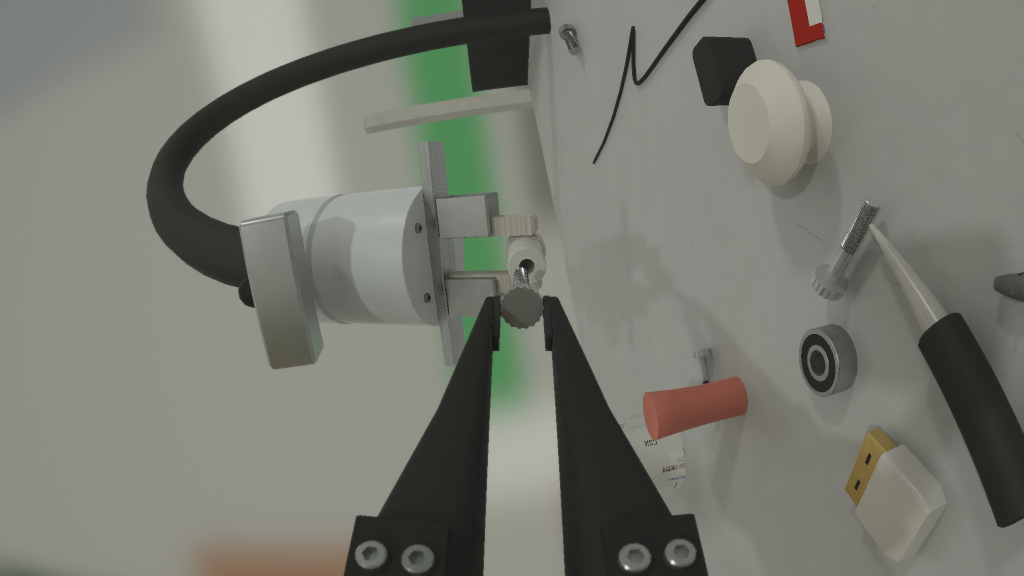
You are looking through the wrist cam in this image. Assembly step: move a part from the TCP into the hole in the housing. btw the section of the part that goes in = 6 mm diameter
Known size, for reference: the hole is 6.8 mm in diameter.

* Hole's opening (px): [526, 266]
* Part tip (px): [520, 274]
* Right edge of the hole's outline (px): [535, 266]
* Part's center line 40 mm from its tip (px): [521, 306]
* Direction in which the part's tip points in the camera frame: [0.00, -0.29, 0.96]
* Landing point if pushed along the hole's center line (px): [520, 267]
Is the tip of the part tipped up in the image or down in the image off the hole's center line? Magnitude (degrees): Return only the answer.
0°
